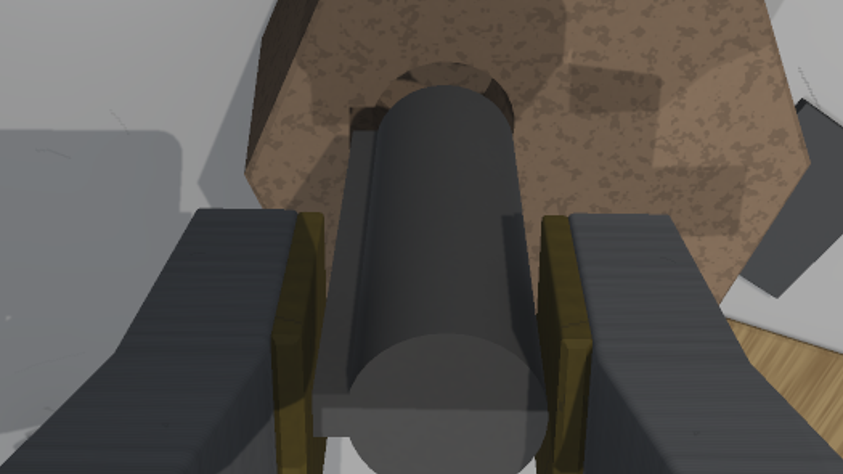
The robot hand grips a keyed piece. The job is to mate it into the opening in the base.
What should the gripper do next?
Tilt the keyed piece's back end 4° to the right and 4° further from the camera, pivoting on its tip. Shift the keyed piece 1.9 mm further from the camera. Then slide it straight in.
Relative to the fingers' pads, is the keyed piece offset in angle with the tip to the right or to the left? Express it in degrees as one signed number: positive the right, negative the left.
0
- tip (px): x=444, y=148
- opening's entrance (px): x=442, y=127
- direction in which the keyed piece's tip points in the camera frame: [0.01, -0.37, 0.93]
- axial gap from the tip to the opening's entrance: 8.4 mm
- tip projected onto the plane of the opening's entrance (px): x=438, y=113
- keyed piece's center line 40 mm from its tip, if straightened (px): x=486, y=383
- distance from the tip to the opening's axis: 2.0 mm
